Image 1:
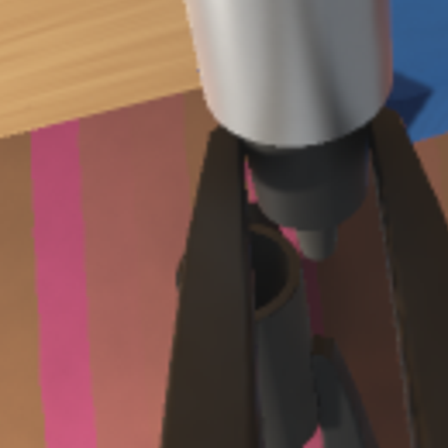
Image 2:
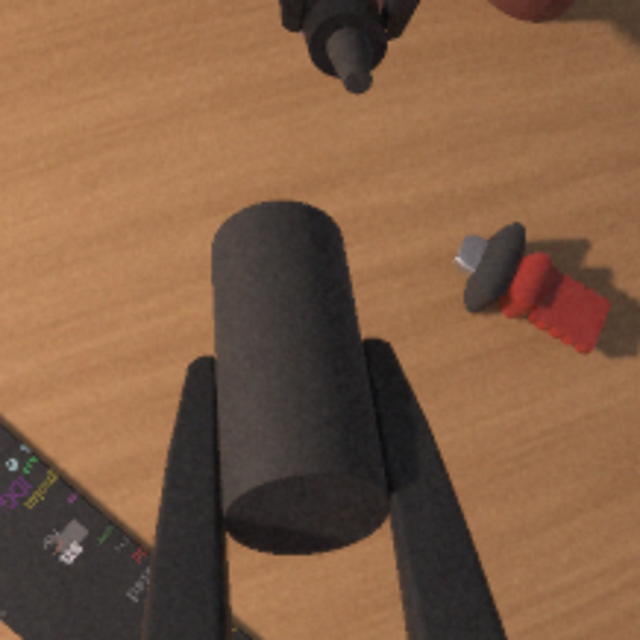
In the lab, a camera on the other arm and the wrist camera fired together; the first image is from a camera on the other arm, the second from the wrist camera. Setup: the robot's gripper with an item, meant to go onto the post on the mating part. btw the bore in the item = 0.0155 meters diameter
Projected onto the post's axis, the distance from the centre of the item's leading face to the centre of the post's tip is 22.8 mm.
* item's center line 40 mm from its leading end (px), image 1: (267, 402)
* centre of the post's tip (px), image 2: (358, 82)
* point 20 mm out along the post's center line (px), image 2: (379, 161)
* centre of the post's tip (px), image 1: (318, 246)
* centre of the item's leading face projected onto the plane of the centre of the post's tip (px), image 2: (266, 152)
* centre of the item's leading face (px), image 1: (238, 271)
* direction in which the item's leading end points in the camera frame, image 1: [-0.10, -0.64, -0.76]
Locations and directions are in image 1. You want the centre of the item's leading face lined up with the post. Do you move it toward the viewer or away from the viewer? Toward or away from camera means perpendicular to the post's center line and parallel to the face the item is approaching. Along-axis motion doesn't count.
toward
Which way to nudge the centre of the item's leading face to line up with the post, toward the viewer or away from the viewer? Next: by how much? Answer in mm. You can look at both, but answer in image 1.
toward, 15.6 mm
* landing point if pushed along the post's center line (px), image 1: (215, 169)
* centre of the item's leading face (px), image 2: (277, 248)
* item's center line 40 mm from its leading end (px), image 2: (303, 488)
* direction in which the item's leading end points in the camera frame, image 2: [-0.07, -0.82, 0.57]
